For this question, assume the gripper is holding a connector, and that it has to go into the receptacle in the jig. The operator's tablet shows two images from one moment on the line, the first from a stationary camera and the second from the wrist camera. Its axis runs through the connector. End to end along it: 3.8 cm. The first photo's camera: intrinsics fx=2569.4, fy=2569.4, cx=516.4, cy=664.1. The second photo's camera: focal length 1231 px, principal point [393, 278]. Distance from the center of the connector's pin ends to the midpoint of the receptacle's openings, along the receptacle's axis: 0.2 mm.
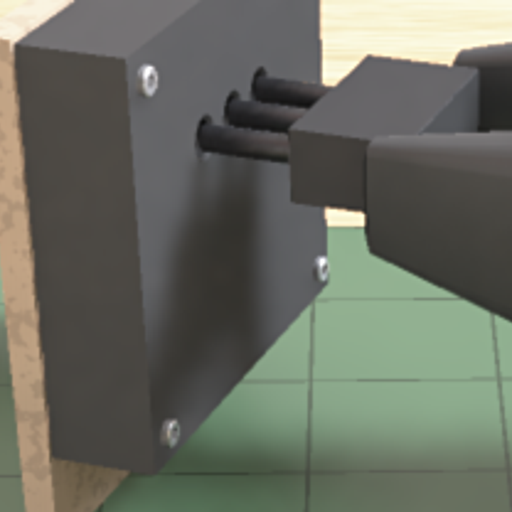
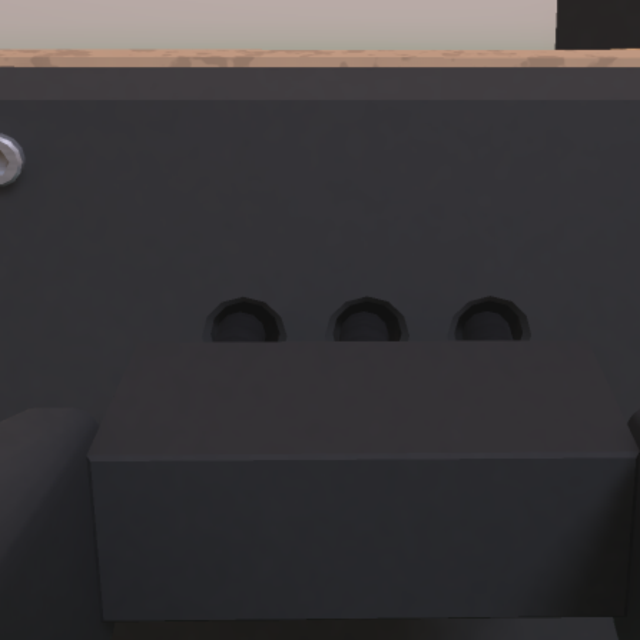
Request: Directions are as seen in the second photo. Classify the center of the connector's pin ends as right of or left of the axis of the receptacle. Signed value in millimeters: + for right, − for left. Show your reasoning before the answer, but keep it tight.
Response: Leading end at [364, 334], receptacle at [367, 336]
Gap along the axis ≈ 0.2 mm
Pushed straight in, it lands at [364, 333]
Its miss has a component of 3.2 px left
Scale that way ≈ 10.2 px/mm
Offset = 3.2 / 10.2 = 0.3 mm
Answer: -0.3
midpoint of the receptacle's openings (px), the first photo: [232, 113]
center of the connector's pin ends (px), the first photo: [232, 113]
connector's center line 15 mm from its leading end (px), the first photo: [314, 124]
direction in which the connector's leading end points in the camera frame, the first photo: [-0.95, -0.18, 0.24]
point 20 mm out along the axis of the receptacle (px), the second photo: [368, 424]
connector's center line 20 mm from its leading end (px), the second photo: [364, 423]
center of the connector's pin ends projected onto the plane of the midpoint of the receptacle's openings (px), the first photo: [231, 113]
